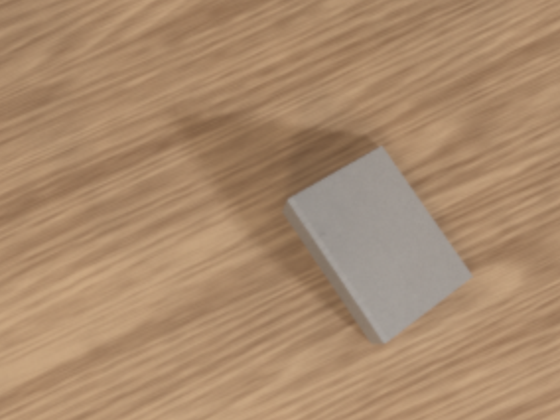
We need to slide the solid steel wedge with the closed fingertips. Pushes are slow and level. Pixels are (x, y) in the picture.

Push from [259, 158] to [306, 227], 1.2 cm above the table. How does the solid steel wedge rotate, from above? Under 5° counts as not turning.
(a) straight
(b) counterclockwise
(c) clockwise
b

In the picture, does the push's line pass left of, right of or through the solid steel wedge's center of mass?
Left of it

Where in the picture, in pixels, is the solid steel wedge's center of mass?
[367, 250]

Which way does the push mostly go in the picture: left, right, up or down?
down
